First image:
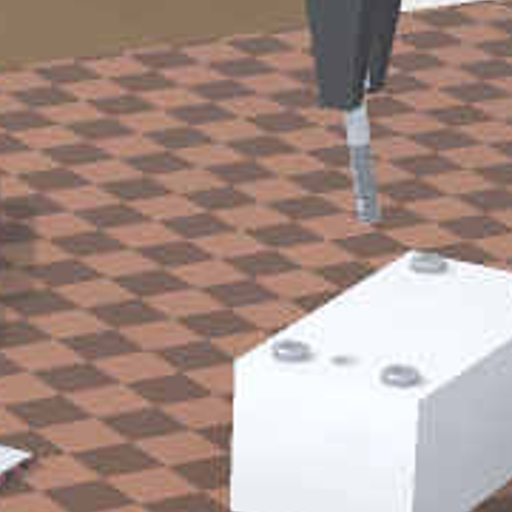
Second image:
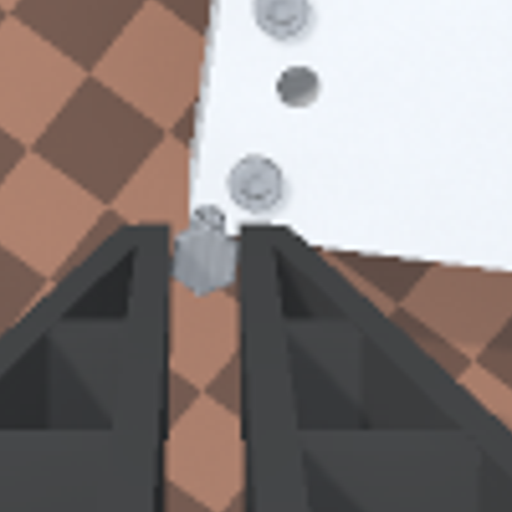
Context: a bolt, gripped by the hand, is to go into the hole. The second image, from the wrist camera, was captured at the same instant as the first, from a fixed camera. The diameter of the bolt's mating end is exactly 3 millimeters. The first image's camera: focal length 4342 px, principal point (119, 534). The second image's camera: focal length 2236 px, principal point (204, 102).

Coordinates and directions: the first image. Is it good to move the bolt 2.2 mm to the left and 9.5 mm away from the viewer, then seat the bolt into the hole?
No. Tilt the bolt's back end 9.8° to the right and 2.6° toward the viewer, pivoting on its tip. Then make that move, and push it straight in.
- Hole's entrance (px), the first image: (346, 360)
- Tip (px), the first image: (369, 220)
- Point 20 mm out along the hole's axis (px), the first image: (352, 221)
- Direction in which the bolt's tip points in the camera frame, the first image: [0.14, 0.93, 0.34]
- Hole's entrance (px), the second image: (298, 87)
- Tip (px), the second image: (207, 221)
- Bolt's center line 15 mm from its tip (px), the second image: (205, 249)
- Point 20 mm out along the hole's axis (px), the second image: (308, 149)
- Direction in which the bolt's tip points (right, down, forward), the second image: [0.01, -0.09, 1.00]
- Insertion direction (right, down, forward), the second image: [0.00, -0.26, 0.96]
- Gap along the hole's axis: 23.6 mm
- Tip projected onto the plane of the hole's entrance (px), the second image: (207, 140)
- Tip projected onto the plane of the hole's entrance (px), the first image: (361, 387)
